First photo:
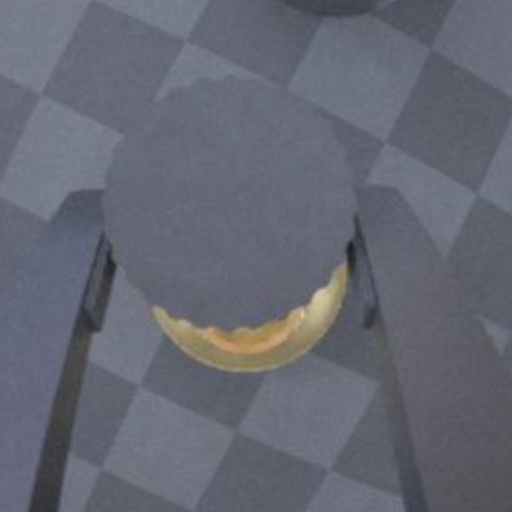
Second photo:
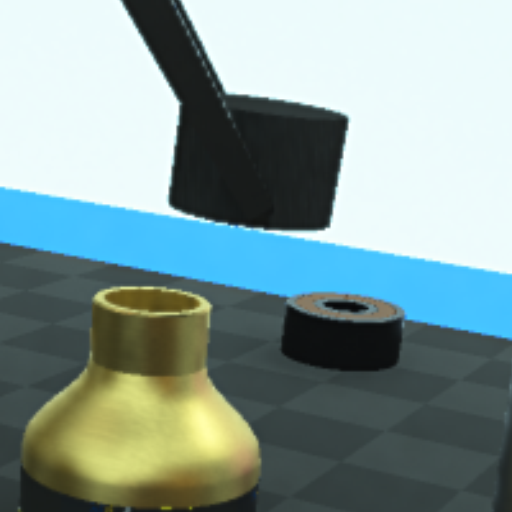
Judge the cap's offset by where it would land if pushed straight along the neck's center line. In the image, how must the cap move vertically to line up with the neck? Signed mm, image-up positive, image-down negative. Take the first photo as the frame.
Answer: -15.2 mm
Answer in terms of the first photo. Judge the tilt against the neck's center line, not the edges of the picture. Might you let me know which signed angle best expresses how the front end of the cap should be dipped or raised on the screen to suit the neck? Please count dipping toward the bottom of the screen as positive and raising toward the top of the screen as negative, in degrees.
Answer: -3°
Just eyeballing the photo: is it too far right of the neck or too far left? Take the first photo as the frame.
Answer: It's too far left.
